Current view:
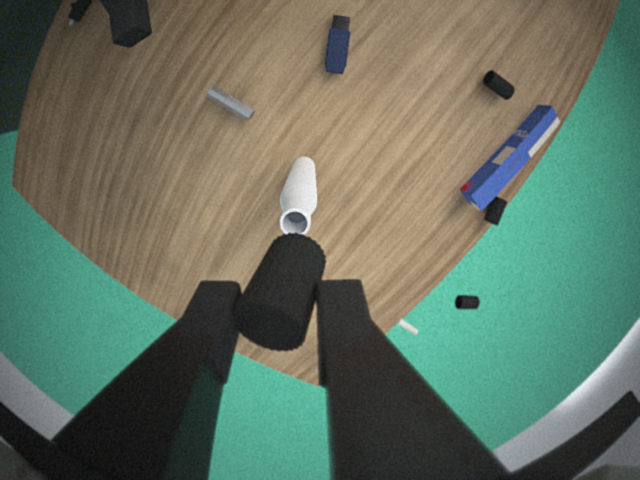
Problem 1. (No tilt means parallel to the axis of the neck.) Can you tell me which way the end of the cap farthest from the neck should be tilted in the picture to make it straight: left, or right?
Right
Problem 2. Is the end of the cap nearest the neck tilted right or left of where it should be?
right
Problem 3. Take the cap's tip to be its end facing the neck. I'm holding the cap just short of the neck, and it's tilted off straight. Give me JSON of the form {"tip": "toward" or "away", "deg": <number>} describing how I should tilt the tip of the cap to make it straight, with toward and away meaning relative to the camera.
{"tip": "away", "deg": 10}
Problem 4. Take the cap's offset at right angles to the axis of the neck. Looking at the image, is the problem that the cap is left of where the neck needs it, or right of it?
It's right of it.
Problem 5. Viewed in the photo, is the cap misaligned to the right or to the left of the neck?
Right
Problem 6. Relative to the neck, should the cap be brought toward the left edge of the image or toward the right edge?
It should be brought toward the left edge.
